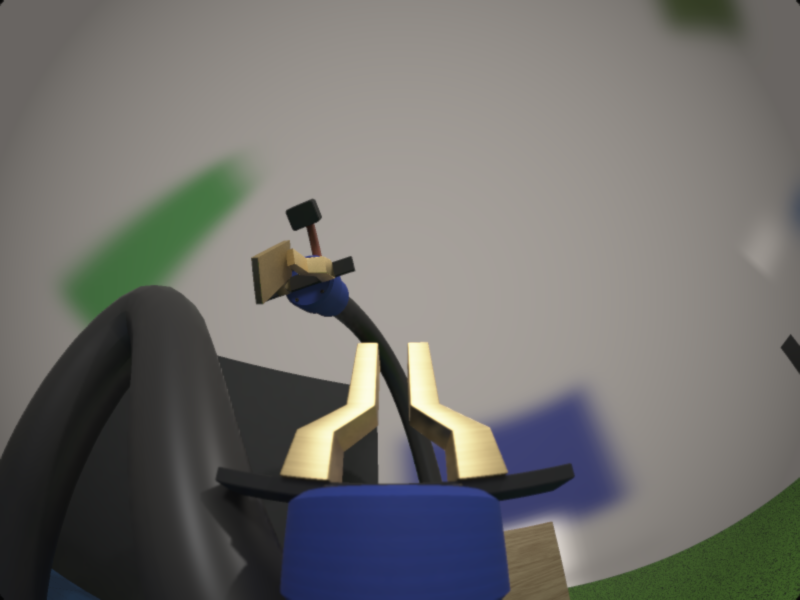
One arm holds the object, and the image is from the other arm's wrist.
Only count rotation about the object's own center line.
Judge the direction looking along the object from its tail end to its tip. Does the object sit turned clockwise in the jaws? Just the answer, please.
No
